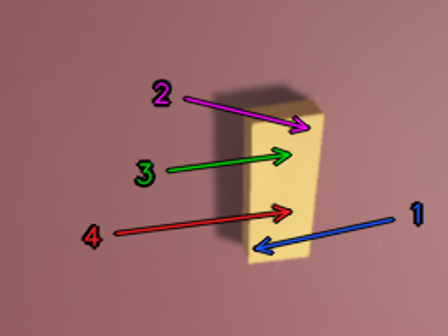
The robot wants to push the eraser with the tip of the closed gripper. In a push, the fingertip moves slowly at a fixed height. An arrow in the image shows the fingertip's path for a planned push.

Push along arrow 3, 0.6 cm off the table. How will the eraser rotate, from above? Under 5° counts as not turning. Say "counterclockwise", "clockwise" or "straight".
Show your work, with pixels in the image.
The push goes from (168, 170) to (288, 154).
In the image, it goes mostly right.
The center of mass is at (278, 186).
The push's line passes above the center of mass.
Pushing right, above the center of mass, turns it clockwise.
Answer: clockwise
